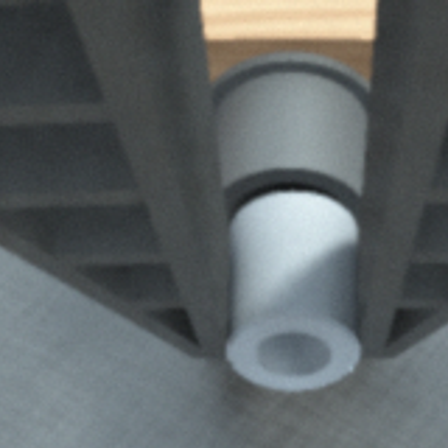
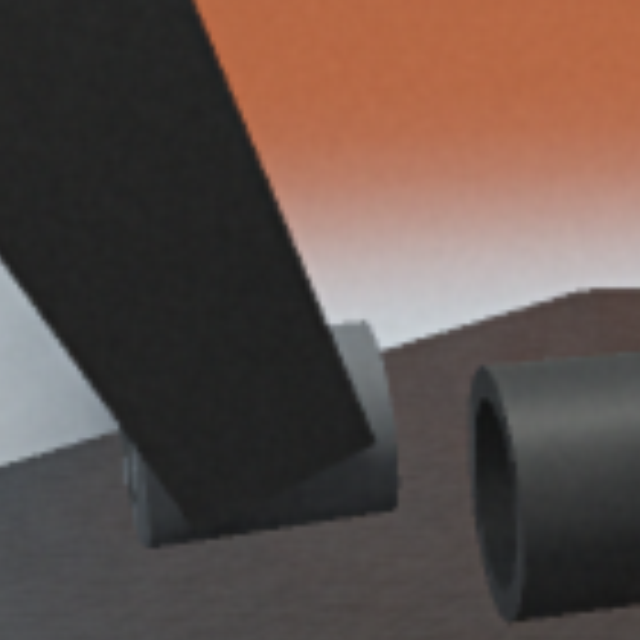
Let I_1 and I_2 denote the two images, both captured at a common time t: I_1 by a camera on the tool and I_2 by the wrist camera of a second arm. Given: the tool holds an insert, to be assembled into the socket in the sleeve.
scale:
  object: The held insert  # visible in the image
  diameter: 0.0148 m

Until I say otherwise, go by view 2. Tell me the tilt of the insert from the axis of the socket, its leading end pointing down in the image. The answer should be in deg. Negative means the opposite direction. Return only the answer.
-2
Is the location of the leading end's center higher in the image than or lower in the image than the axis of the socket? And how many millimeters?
7.0 mm higher
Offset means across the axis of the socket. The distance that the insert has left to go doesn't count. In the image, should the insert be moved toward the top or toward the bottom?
Bottom
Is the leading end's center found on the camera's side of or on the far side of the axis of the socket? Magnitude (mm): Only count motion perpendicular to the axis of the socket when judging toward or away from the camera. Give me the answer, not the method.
1.8 mm to the camera's side
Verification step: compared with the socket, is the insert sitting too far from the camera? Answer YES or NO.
NO
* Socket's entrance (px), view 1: [289, 224]
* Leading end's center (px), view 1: [293, 234]
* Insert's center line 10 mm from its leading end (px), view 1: [293, 300]
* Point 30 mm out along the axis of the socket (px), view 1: [286, 417]
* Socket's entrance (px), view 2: [494, 494]
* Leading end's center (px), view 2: [378, 416]
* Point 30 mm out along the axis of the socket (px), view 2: [76, 542]
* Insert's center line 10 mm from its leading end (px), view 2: [239, 435]
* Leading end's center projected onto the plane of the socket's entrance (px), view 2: [489, 405]
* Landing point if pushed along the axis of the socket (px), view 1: [294, 184]
